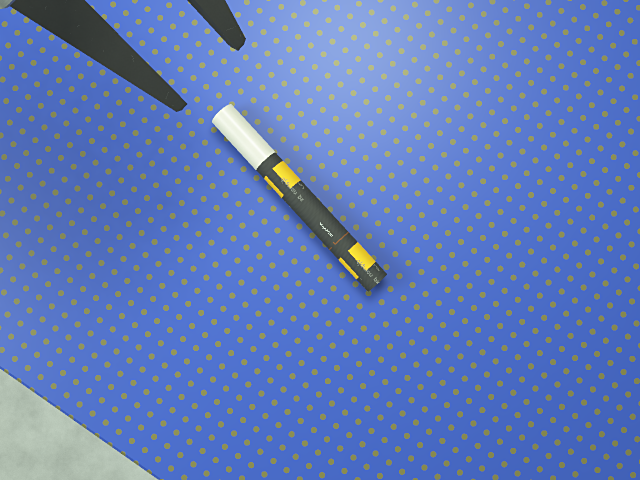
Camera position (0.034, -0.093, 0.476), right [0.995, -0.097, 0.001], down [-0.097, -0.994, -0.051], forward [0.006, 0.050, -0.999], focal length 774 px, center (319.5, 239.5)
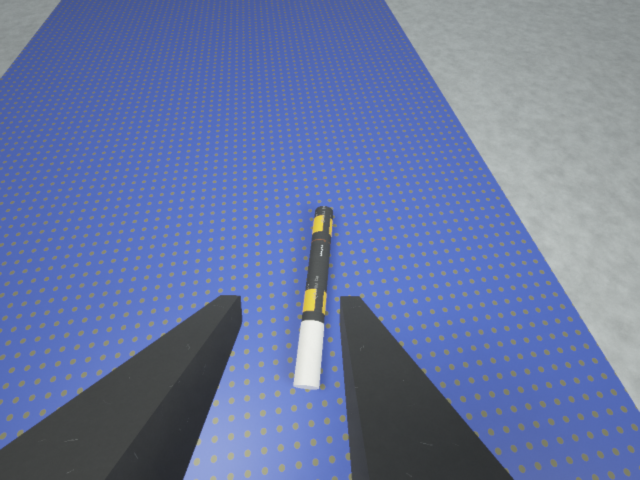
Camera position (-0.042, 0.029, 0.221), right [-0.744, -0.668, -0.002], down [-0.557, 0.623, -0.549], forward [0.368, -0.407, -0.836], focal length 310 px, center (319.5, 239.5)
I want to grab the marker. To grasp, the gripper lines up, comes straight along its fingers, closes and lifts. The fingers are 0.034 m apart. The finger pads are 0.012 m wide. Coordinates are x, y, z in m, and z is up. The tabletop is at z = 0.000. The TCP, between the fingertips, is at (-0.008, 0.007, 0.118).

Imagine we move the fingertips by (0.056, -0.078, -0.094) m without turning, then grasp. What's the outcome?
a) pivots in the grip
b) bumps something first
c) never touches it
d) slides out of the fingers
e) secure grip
c
